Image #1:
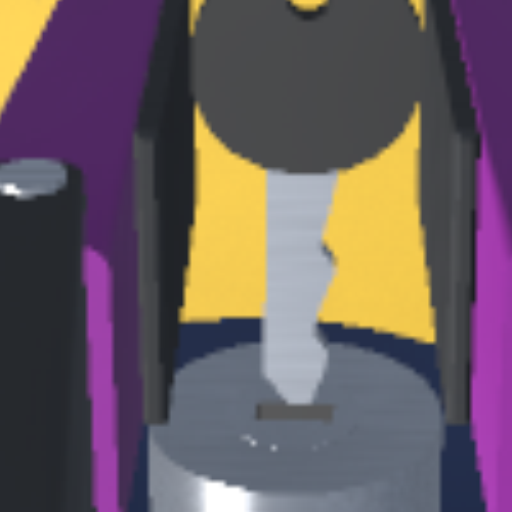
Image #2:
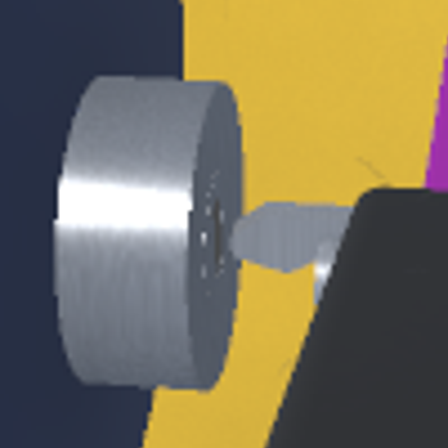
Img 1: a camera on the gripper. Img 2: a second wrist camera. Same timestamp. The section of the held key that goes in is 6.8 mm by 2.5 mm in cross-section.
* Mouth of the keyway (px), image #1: (294, 411)
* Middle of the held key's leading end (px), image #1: (299, 396)
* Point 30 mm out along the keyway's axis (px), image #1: (294, 119)
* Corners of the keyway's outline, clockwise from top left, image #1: (257, 402), (334, 404), (332, 421), (254, 419)
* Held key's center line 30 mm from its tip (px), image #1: (306, 100)
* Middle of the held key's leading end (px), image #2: (233, 238)
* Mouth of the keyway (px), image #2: (217, 236)
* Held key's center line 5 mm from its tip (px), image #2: (288, 241)
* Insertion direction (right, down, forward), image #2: [-1.00, -0.05, -0.02]
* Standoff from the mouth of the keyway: 1.3 mm
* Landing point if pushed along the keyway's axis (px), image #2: (219, 237)
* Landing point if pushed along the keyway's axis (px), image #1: (299, 409)
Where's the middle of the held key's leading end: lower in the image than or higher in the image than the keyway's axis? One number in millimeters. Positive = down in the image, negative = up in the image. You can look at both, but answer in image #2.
0.1
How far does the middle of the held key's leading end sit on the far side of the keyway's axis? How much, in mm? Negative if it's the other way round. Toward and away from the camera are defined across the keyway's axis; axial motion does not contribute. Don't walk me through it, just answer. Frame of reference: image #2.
0.7
